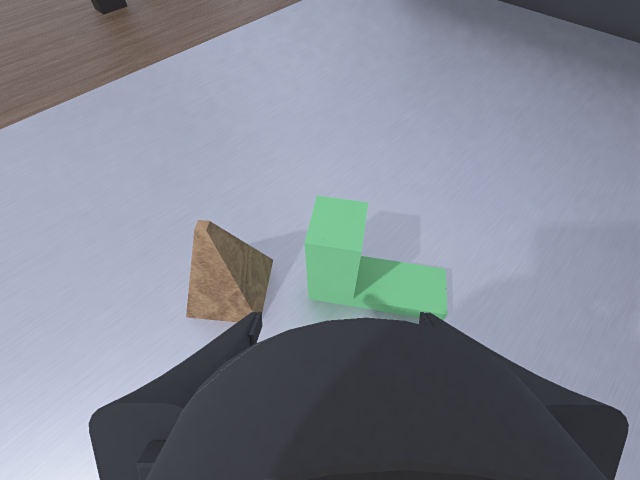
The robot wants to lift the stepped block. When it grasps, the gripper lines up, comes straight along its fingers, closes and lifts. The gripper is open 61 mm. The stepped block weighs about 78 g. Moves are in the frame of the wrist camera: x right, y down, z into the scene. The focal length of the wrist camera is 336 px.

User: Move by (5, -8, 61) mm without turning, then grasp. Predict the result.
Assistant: A finger catches its edge, and pushes it aside.

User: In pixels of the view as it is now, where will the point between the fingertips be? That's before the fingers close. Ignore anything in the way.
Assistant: (342, 279)

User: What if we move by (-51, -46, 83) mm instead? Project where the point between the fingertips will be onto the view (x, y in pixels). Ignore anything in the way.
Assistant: (252, 216)

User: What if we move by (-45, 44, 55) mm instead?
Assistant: (252, 374)

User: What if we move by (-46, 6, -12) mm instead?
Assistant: (213, 344)

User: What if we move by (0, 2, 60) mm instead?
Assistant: (334, 297)

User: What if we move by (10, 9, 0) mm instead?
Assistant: (365, 343)

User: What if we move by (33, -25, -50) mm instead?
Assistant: (490, 263)

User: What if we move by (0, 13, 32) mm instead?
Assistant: (336, 330)
